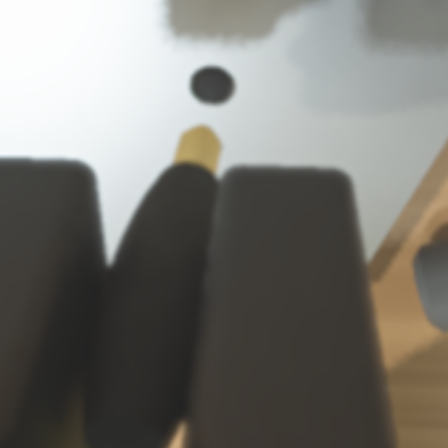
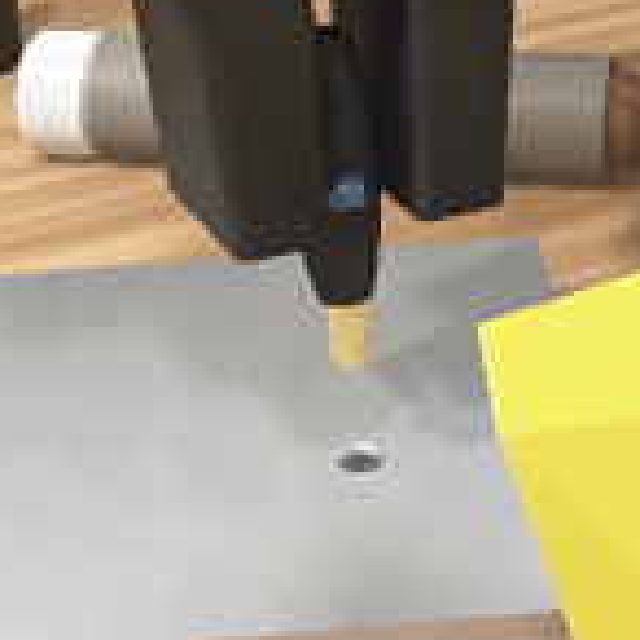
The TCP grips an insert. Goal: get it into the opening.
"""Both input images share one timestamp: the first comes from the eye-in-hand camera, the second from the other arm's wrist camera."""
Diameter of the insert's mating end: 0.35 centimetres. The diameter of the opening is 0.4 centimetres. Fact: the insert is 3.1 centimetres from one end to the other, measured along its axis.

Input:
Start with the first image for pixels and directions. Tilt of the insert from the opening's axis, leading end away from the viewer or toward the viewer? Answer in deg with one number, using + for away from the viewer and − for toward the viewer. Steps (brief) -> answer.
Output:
If it were straight, the insert would be seen about 35° from end-on
It's seen about 35° from end-on
Its rear end leans 35 - 35 = 0°
Answer: 0

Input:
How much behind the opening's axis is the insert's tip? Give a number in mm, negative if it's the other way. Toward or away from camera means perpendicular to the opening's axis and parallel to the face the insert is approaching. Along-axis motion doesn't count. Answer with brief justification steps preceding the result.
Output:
The first image: leading end at [202, 135], opening at [212, 86]
The second image: leading end at [352, 364], opening at [361, 460]
Let g be the gap along the axis, d the offset away from the first image's camera, and s the offset to the right in the first image
s ≈ -0.1 mm
In the first image it looks 3.9 mm out along the axis: 0.53 g + 0.85 d = 3.9
In the second image it looks 8.4 mm out along the axis: 0.87 g - 0.49 d + 0.1 s = 8.4
Solving: g = 9.1 mm, d = -1.1 mm
Answer: -1.1

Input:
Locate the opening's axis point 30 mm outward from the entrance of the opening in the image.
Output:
[168, 335]

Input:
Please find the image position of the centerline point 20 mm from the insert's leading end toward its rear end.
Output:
[158, 311]

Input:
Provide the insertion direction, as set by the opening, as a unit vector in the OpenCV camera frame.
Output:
[0.12, -0.69, 0.72]

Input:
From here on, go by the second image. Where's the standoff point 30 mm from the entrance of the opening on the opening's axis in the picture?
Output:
[343, 146]

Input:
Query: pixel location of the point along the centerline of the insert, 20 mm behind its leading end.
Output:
[331, 154]

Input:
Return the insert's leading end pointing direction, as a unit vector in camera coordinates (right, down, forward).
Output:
[0.05, 0.91, 0.40]

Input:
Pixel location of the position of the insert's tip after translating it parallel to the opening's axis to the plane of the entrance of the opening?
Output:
[358, 454]

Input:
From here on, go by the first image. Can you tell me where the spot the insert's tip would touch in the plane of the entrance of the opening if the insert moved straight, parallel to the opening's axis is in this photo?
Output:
[213, 75]

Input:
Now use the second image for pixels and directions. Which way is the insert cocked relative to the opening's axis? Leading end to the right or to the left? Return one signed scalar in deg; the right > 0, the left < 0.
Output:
2
